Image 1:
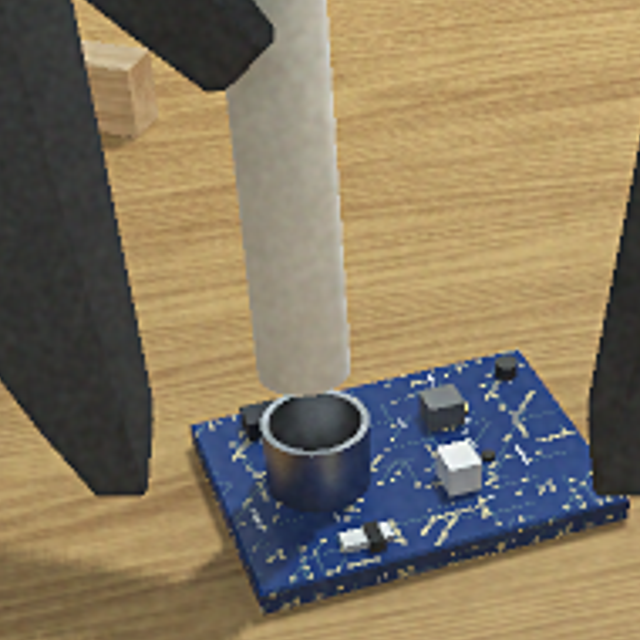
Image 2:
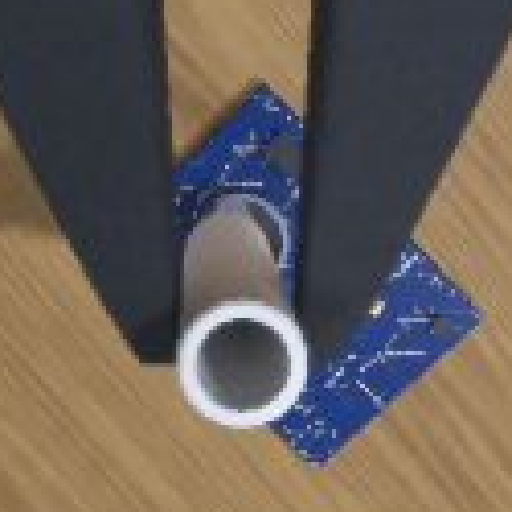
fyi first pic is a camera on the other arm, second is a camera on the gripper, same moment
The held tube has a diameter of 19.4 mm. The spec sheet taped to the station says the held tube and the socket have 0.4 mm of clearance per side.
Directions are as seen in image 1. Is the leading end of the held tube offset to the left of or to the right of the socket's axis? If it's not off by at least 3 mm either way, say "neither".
neither
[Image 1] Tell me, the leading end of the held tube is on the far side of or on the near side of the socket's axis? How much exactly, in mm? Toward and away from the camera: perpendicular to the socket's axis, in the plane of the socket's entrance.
Near side, 3 mm
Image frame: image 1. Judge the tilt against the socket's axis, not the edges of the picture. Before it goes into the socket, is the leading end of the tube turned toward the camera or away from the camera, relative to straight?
toward
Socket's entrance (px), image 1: [314, 421]
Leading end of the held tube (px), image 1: [303, 370]
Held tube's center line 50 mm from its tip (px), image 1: [283, 144]
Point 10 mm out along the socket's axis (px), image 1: [312, 383]
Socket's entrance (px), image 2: [240, 242]
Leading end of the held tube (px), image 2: [227, 254]
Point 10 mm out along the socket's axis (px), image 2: [240, 250]
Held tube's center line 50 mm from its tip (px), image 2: [233, 297]
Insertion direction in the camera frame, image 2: [0.01, -0.29, 0.96]
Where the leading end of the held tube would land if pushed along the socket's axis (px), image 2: [228, 242]
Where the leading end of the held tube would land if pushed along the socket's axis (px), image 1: [308, 428]
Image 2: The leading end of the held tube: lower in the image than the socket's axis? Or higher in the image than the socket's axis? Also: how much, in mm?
0 mm
